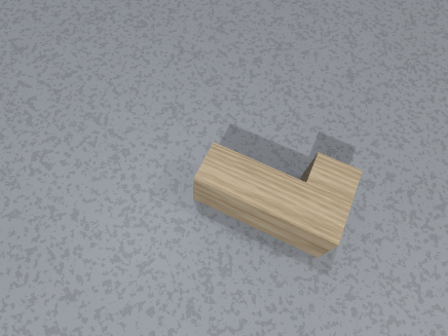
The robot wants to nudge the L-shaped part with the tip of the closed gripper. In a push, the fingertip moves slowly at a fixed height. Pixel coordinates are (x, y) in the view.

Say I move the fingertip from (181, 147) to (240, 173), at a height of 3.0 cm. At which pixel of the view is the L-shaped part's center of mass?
(278, 197)

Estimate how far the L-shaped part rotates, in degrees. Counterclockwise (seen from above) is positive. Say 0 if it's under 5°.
0
